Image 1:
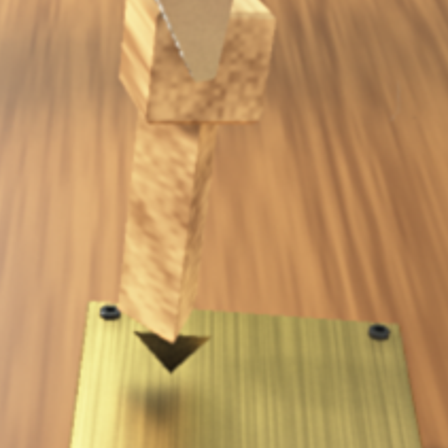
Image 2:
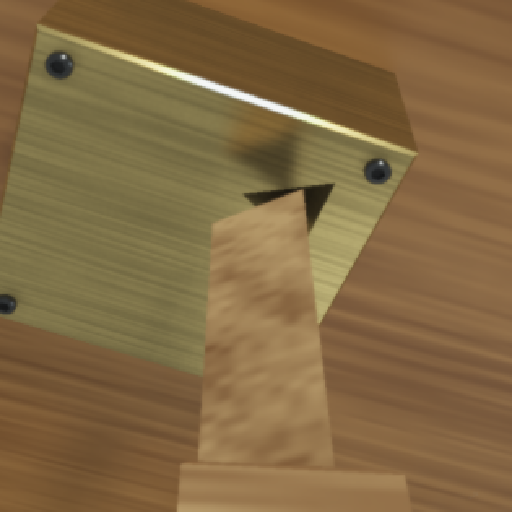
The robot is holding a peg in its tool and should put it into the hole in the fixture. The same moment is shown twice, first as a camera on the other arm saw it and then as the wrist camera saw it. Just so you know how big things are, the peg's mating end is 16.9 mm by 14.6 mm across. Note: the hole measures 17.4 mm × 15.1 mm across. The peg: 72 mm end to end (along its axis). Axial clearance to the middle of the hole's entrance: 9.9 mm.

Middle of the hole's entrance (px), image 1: x=171, y=347
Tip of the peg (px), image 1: x=161, y=322
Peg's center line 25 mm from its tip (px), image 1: x=174, y=216
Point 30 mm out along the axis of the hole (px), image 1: x=181, y=228
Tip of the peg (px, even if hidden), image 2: x=268, y=223
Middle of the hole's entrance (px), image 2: x=292, y=210
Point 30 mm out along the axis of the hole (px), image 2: x=291, y=330
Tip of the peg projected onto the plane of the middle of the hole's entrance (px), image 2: x=270, y=190
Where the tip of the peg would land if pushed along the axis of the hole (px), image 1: x=158, y=360

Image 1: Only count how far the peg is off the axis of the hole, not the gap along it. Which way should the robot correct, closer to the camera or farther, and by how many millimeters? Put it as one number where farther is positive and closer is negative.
+5.5 mm

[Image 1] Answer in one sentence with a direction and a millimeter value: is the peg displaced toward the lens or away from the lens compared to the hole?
It is displaced 5.5 mm toward the lens.

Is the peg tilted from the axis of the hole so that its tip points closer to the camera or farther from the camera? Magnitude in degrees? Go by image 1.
5° closer

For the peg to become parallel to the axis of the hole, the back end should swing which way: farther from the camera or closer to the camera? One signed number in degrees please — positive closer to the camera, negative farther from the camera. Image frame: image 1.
5

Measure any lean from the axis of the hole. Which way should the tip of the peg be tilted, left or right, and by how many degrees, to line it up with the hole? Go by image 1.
Right, 2 degrees

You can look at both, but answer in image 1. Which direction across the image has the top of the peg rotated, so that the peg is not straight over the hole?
Right

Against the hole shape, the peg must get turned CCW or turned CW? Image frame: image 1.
CW

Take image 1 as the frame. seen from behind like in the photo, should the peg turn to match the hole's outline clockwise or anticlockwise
clockwise
